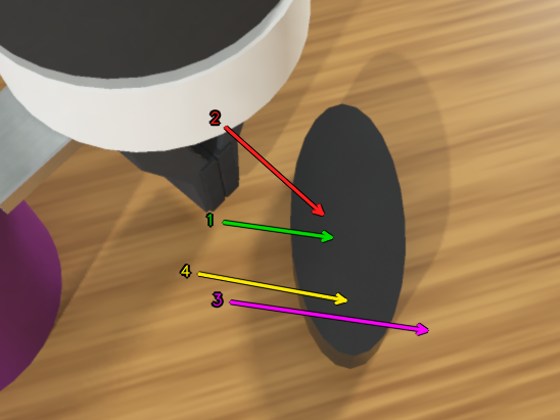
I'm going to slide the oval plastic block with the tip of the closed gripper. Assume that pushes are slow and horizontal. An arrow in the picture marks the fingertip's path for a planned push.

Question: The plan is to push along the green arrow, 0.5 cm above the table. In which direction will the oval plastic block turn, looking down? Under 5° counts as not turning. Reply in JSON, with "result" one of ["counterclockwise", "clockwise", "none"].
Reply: {"result": "none"}
